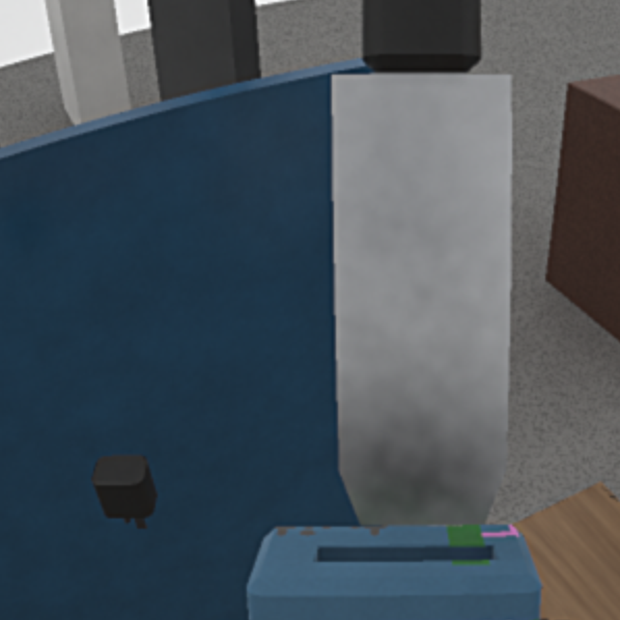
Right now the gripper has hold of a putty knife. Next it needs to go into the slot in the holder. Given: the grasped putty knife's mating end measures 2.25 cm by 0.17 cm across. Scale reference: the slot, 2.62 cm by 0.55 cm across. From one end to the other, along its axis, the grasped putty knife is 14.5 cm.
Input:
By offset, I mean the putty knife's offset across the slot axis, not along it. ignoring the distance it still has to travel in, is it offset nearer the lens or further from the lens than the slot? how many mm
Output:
nearer the lens, 4.9 mm

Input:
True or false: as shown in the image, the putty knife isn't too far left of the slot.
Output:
True

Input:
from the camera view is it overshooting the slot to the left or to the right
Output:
to the right
